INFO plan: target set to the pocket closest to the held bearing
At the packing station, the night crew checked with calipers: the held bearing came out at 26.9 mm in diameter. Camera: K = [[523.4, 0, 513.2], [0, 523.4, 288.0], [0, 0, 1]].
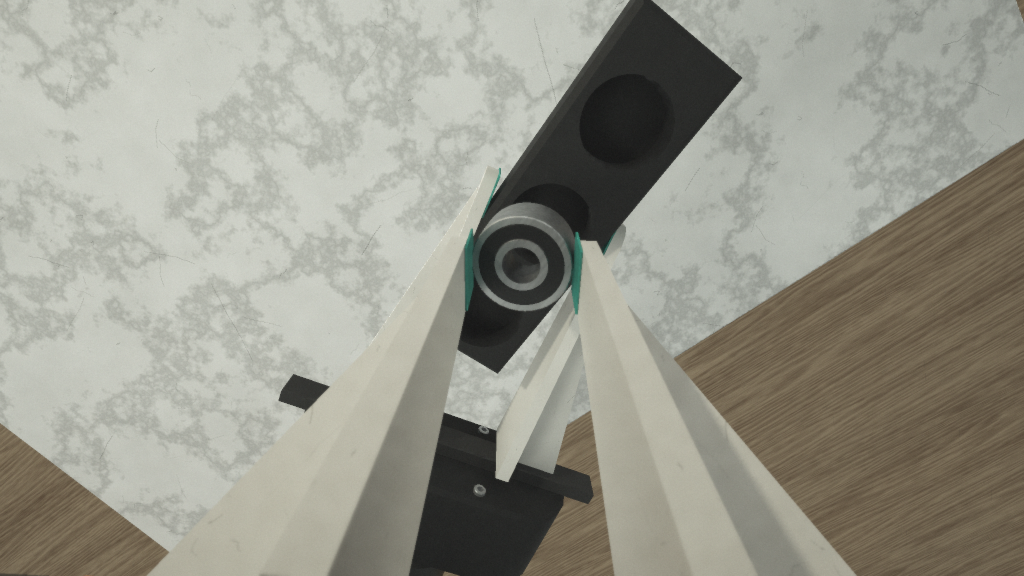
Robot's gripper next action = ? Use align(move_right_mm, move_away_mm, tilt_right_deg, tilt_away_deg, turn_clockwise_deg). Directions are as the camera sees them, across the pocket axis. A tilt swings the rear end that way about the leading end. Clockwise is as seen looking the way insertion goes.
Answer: align(6.5, 0.8, 9, 1, 0)
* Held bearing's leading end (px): (528, 248)
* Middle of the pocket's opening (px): (549, 226)
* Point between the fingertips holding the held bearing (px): (523, 259)
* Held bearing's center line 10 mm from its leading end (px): (522, 261)
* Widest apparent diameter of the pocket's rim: 87 px
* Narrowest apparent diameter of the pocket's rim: 82 px
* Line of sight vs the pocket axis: 18 degrees
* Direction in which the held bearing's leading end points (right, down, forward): [0.18, -0.41, 0.89]
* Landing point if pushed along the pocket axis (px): (528, 225)
